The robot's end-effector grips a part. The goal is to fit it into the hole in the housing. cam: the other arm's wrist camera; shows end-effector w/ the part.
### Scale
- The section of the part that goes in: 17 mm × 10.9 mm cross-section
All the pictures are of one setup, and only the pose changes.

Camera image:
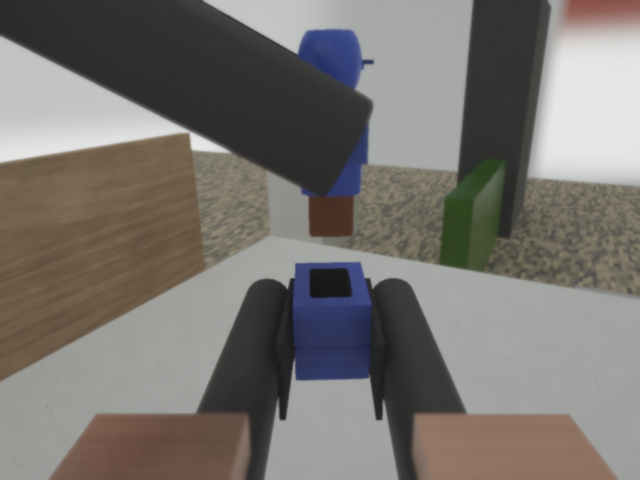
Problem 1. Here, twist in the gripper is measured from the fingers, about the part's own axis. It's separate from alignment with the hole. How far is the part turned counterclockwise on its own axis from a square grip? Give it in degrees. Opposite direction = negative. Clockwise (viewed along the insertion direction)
0

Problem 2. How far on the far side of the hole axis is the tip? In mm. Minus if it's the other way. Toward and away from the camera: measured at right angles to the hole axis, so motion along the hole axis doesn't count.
0

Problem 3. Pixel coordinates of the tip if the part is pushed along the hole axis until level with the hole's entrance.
(329,282)

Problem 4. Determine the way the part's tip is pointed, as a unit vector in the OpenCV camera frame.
[0.01, 0.93, 0.38]

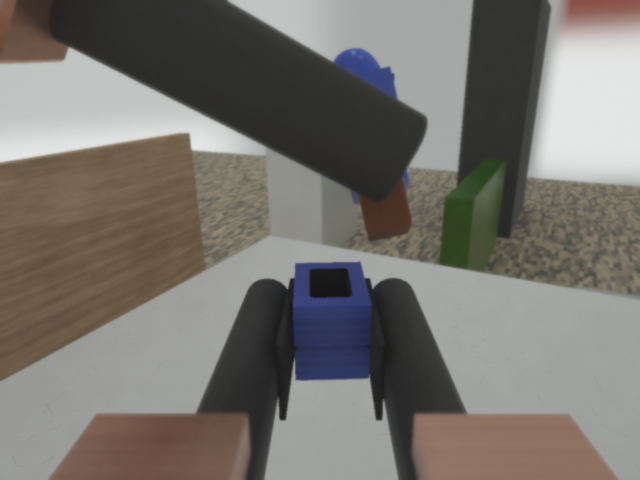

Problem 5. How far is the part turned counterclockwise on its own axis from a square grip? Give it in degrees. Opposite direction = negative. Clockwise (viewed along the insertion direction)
-6

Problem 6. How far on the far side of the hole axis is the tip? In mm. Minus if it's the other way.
-5

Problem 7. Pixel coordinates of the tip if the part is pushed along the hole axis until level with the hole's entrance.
(386,292)

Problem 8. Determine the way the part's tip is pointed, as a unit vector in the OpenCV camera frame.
[0.19, 0.97, -0.15]
